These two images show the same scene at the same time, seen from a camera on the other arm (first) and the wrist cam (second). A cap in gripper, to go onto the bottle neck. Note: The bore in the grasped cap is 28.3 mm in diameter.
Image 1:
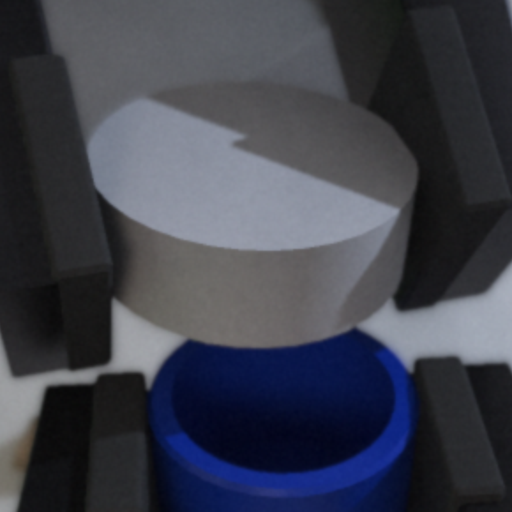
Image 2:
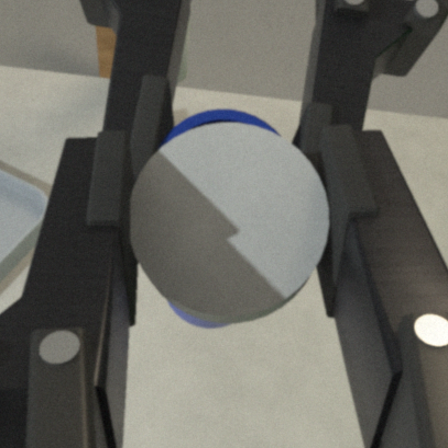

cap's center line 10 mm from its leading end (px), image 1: (252, 167)
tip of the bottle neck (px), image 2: (224, 173)
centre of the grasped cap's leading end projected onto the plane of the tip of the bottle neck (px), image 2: (227, 241)
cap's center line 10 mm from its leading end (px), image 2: (228, 217)
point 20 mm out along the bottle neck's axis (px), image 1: (285, 225)

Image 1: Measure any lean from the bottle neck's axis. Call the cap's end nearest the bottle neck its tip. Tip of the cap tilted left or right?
Left

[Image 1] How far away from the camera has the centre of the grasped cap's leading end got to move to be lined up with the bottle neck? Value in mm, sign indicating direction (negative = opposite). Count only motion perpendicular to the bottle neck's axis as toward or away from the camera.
-13.2

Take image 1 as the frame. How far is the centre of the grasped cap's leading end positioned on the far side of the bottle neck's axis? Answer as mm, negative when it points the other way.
+13.2
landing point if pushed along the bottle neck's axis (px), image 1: (250, 312)
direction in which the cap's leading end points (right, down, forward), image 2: [0.01, 0.29, 0.96]
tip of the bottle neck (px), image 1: (283, 392)

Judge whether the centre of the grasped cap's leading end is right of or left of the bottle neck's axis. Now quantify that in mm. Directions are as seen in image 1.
left, 3.5 mm

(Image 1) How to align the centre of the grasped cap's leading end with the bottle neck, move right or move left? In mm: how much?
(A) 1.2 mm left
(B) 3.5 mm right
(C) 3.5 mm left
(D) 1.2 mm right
B
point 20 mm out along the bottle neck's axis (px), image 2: (229, 133)
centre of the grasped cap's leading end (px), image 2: (229, 231)
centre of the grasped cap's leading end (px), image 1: (248, 252)
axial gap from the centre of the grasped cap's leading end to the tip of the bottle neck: 7.8 mm

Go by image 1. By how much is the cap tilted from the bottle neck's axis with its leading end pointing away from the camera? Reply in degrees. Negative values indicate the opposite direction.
-1

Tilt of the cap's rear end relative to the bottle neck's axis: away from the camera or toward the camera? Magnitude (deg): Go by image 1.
away, 1 degree

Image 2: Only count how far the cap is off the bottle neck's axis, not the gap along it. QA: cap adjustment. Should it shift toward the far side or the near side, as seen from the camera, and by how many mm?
Far side, 13.4 mm
